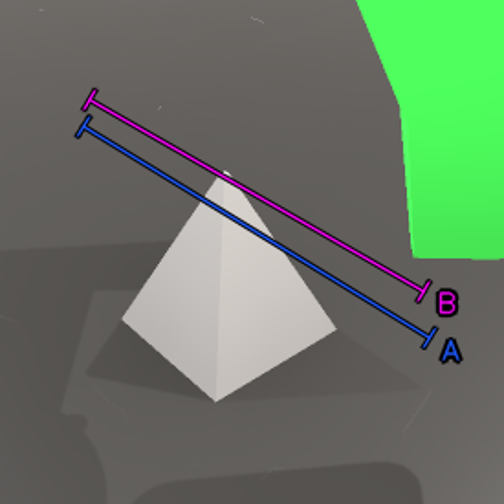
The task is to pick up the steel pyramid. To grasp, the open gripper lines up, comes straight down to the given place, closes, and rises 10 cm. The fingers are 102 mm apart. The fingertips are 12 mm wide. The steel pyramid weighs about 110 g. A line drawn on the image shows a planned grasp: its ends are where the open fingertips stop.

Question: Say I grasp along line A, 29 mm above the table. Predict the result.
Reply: It's held firmly, and lifts cleanly.
